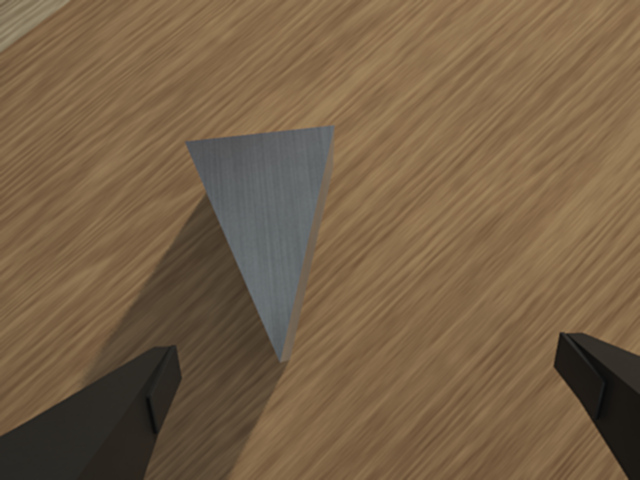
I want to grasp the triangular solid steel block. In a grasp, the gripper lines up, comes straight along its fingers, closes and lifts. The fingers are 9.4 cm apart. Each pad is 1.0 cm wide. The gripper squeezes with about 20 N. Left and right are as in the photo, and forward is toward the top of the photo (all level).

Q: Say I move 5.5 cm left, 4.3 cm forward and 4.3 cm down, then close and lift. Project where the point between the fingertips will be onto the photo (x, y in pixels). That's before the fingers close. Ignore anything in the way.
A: [204, 231]

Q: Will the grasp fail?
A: No.

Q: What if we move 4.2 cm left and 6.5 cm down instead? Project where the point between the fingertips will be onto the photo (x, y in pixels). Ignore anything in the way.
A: [245, 352]

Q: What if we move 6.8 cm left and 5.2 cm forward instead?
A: [116, 162]

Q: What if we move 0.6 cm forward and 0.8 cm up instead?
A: [369, 330]

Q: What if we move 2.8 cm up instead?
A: [379, 357]

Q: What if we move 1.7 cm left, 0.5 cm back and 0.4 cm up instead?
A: [297, 378]

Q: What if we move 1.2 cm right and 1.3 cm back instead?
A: [416, 411]

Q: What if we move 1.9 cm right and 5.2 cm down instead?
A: [406, 352]

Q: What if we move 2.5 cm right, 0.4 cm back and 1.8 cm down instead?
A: [449, 370]
